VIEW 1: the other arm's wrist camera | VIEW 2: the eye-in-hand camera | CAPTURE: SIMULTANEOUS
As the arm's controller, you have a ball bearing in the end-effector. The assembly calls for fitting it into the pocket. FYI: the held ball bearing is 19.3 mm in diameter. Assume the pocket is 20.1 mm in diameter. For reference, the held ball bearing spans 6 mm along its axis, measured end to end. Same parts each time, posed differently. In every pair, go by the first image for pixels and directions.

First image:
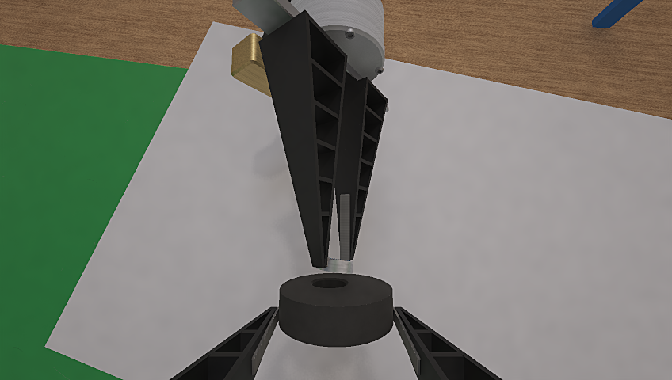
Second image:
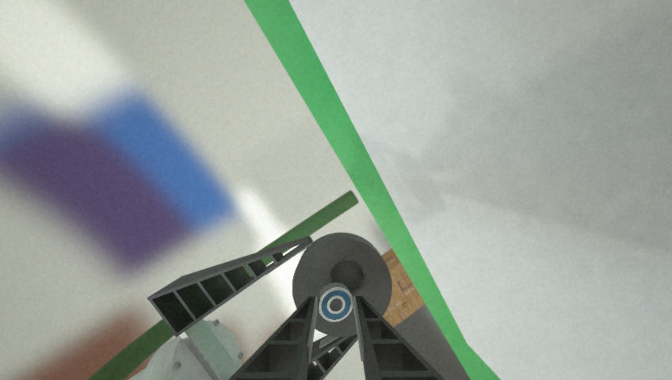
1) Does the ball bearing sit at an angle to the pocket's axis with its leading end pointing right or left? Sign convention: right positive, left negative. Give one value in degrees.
-7
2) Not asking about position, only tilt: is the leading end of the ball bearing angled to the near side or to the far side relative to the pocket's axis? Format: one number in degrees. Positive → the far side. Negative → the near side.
-8
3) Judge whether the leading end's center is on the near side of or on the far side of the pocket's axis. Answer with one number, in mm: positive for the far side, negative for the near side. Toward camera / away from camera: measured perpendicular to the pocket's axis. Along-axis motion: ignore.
-11.6
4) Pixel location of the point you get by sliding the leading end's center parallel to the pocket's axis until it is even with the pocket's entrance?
(334,288)
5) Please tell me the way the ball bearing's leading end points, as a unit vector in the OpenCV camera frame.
[-0.13, 0.96, -0.26]

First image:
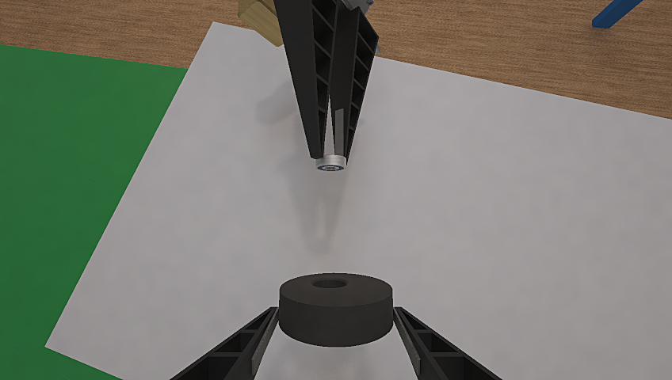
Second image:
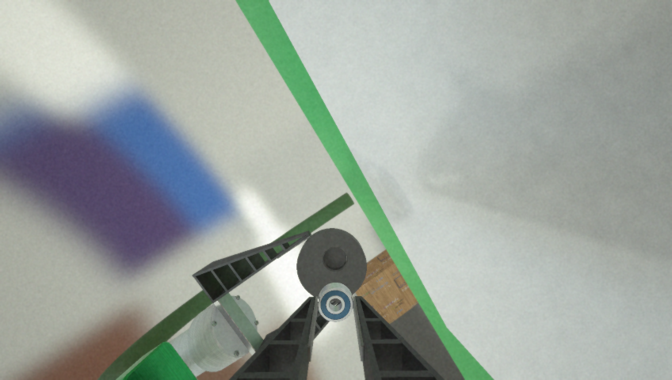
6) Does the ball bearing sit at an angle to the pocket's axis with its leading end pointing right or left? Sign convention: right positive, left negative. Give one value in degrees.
0
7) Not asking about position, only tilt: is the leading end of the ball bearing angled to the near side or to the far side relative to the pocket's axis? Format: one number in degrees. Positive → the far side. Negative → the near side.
0
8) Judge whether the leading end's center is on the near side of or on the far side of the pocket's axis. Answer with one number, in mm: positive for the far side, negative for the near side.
0.0
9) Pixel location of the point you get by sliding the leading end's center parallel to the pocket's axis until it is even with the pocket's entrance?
(329,282)
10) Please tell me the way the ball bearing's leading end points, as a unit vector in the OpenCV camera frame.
[-0.01, 0.99, -0.12]
